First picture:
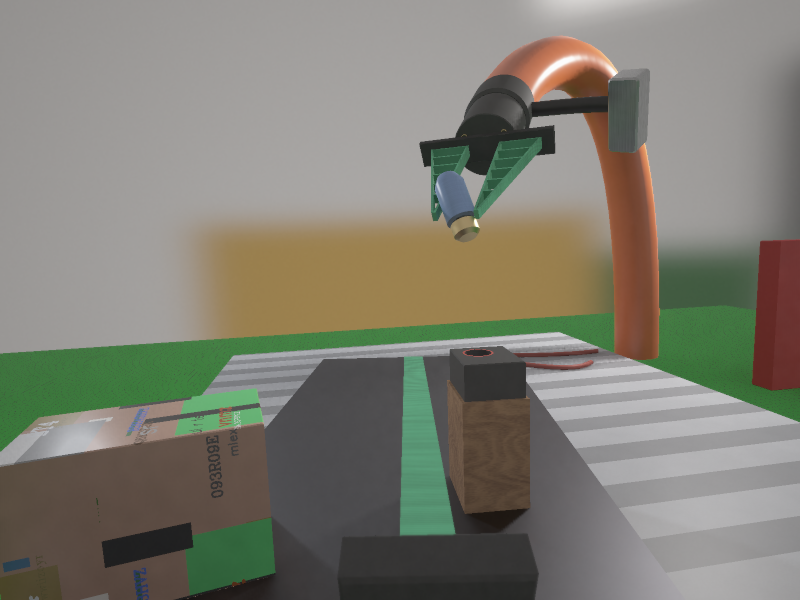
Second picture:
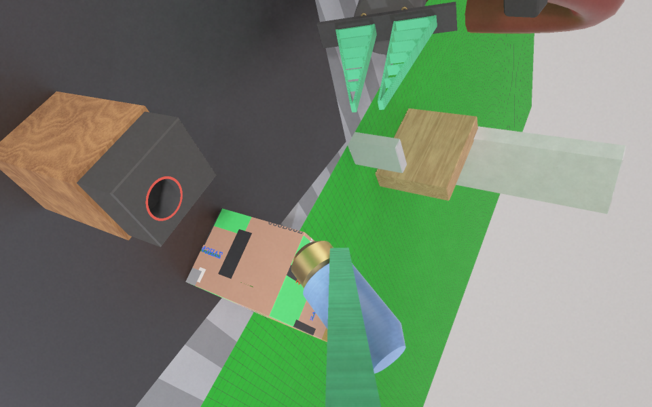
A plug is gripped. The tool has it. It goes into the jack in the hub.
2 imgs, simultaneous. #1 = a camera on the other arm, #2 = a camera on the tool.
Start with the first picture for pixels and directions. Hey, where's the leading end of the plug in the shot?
[468, 237]
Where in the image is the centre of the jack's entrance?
[477, 352]
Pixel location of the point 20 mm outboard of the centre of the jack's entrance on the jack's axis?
[477, 324]
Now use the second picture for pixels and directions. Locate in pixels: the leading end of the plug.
[307, 253]
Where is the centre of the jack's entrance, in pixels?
[164, 198]
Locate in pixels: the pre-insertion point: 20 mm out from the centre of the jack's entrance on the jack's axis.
[195, 207]
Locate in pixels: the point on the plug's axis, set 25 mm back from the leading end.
[344, 301]
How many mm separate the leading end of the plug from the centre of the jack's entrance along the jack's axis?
80.9 mm
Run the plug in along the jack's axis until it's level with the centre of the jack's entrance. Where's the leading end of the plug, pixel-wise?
[166, 208]
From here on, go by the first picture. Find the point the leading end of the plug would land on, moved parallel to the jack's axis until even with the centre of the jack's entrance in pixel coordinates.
[470, 352]
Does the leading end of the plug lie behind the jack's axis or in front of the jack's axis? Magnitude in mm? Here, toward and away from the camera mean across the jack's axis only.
1.4 mm behind
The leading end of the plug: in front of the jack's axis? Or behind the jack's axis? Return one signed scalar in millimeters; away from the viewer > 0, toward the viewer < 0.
1.4
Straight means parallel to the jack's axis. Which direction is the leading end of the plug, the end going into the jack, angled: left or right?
right
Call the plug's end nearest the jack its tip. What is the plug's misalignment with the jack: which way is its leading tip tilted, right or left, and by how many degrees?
Right, 17 degrees
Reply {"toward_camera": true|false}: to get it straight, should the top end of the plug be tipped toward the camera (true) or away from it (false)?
{"toward_camera": true}
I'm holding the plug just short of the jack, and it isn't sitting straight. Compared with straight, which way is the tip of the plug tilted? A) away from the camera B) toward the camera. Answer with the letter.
B
